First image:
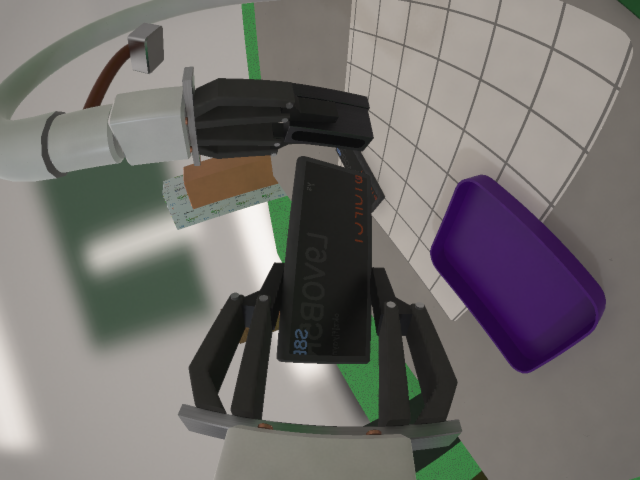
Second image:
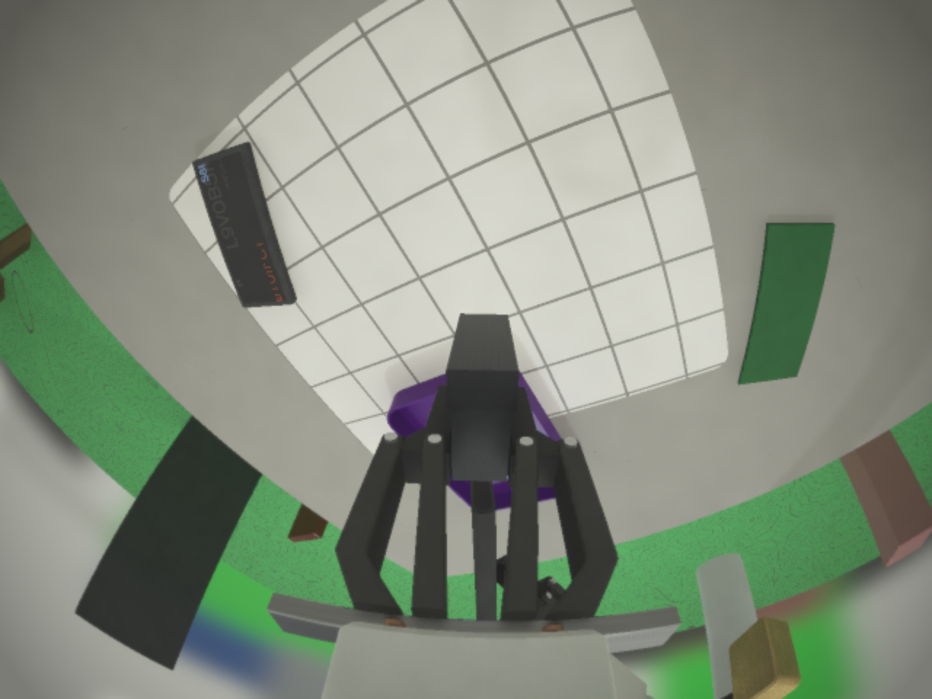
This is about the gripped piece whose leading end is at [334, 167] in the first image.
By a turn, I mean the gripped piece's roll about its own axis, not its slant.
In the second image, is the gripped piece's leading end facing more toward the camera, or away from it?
toward

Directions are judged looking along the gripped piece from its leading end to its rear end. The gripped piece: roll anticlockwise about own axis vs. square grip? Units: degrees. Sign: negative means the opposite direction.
22.4

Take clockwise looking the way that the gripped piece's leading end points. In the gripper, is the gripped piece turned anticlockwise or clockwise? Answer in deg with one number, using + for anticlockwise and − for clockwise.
-22.4

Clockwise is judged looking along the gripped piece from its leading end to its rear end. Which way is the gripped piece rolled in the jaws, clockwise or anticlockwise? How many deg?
anticlockwise, 22.4 degrees

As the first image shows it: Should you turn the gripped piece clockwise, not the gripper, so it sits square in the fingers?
no
